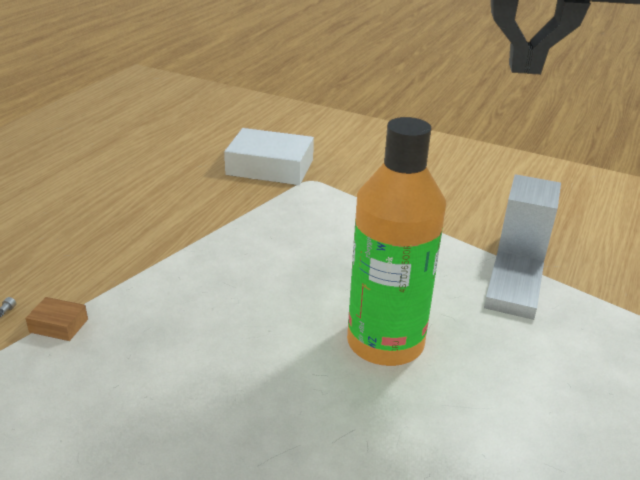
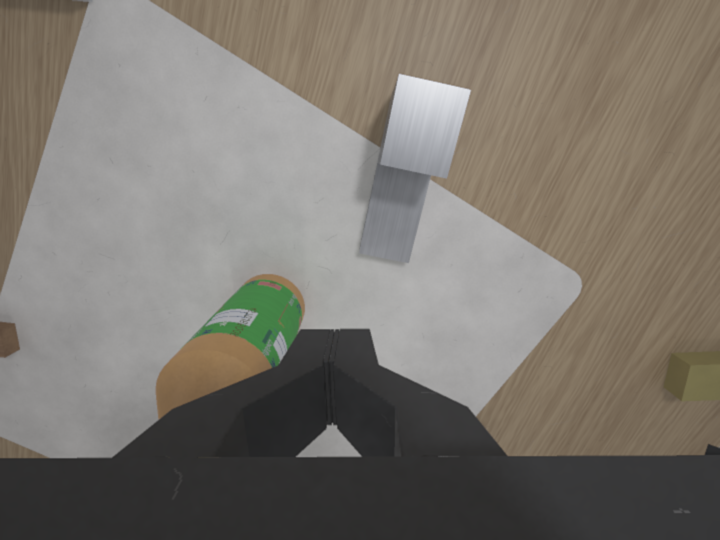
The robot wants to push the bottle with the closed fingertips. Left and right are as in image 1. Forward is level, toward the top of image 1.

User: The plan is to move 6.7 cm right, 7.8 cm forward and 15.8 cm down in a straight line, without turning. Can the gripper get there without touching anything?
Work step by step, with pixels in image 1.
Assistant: Path of the gripper's tip: (524, 69) to (543, 209)
Height above the table: 19.7 cm to 3.9 cm
After 15.7 cm, a finger hits the stepped solid steel block at (542, 195).
Answer: No
